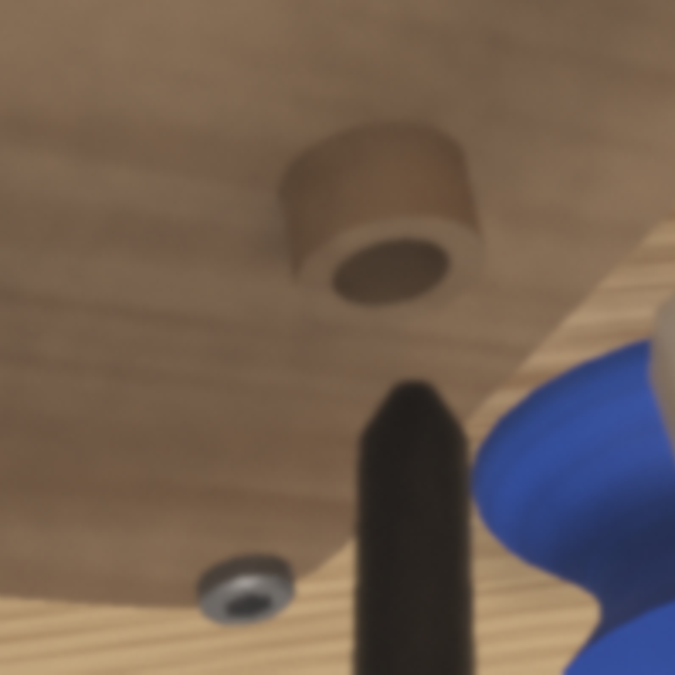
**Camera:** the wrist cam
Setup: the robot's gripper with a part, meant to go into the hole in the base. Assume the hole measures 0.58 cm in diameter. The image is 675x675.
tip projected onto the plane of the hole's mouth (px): (395, 311)
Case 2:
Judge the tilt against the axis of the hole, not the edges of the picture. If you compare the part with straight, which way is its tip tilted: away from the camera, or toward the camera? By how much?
Away from the camera, 19.2 degrees
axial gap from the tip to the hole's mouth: 4.8 mm
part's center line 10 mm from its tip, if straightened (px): (454, 601)
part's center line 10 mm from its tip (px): (413, 562)
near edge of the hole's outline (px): (384, 240)
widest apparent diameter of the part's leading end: 54 px
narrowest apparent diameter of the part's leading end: 41 px
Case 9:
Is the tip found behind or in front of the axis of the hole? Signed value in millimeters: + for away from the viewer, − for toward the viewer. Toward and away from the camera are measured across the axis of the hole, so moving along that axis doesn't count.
3.5
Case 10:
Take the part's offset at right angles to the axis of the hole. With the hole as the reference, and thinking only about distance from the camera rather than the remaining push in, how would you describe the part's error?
Further from the camera than the target
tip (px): (413, 400)
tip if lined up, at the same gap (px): (409, 362)
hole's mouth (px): (391, 272)
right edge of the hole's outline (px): (450, 259)
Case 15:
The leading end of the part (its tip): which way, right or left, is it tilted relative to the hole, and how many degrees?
Right, 8.0°
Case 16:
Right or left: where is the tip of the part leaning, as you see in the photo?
right
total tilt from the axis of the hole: 20.7°
